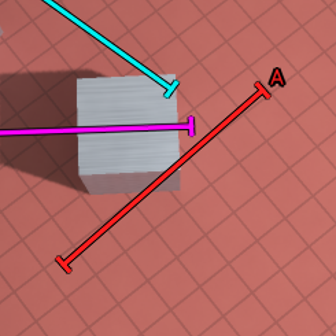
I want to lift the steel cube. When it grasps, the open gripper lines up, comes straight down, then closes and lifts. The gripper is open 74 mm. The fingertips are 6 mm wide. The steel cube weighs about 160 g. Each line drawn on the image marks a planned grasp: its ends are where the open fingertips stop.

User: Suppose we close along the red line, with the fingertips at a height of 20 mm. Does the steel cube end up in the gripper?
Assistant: No
